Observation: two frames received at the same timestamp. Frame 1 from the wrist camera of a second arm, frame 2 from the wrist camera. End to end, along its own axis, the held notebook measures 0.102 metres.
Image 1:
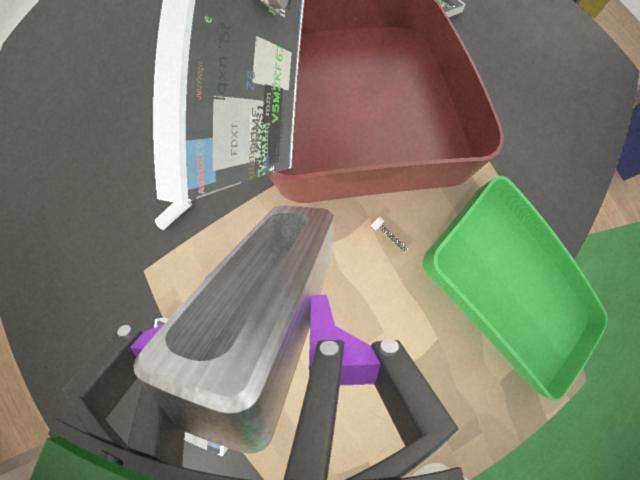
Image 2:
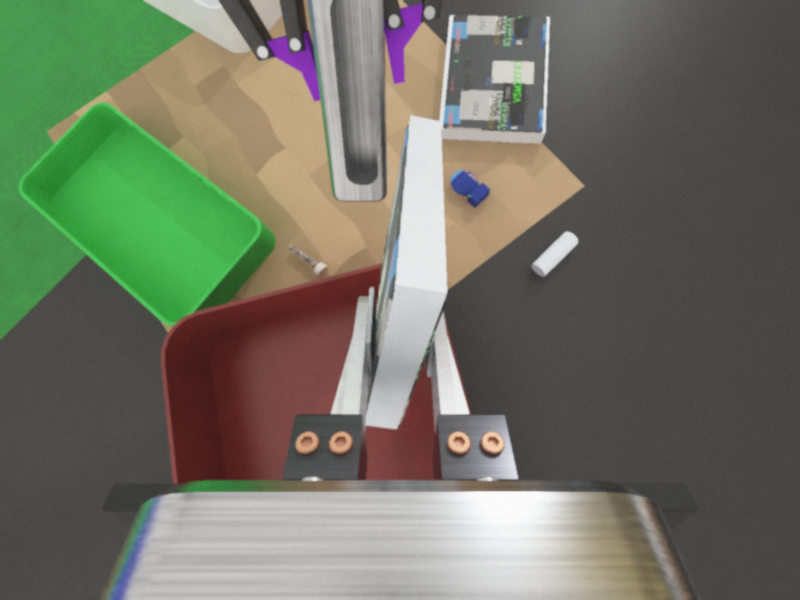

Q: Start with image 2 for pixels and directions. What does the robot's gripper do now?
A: Tilt the held notebook's back end 3° right and 3° to the near side, pivoting on its leading end. Roll it 10° counterclockwise, as seen from its back end. Move the held notebook 27.3 mm left and 37.1 mm to the near side. Then guide it straight in.
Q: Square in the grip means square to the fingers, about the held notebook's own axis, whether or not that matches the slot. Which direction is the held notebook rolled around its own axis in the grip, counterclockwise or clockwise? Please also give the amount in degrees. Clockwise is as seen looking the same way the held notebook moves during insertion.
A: 10° clockwise
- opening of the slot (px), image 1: (256,259)
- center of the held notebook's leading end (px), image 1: (238,178)
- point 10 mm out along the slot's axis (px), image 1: (252,229)
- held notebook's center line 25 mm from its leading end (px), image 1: (239,120)
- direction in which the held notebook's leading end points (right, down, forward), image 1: [-0.08, 0.91, 0.40]
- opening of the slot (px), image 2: (357,103)
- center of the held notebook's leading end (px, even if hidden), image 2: (408,198)
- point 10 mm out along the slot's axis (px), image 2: (355,110)
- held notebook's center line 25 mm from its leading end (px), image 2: (406,228)
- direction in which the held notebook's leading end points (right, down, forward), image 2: [0.05, -0.72, 0.69]
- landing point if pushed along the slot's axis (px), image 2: (408,183)
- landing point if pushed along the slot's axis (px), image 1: (241,210)
